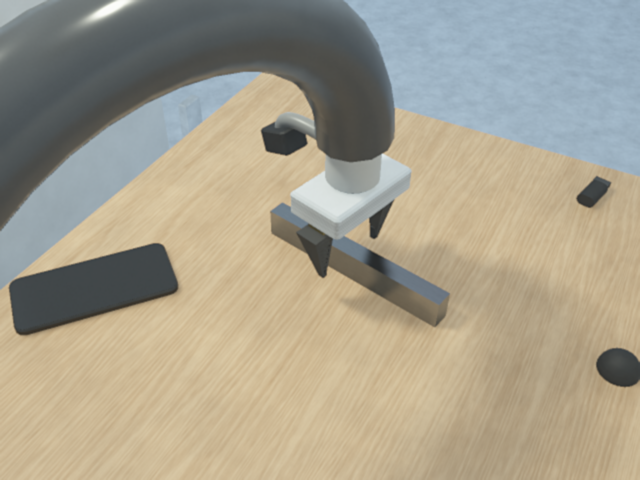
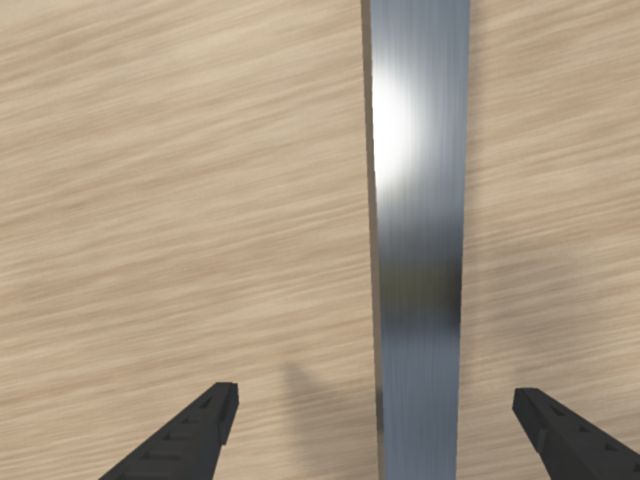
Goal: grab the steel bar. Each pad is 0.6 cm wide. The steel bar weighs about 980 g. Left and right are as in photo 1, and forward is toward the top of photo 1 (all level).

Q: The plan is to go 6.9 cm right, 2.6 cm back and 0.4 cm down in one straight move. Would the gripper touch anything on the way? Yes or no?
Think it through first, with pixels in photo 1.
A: Path of the gripper's tip: [348, 255] to [421, 277]
Height above the table: 3.3 cm to 2.9 cm
Nothing is in the way.
Answer: No
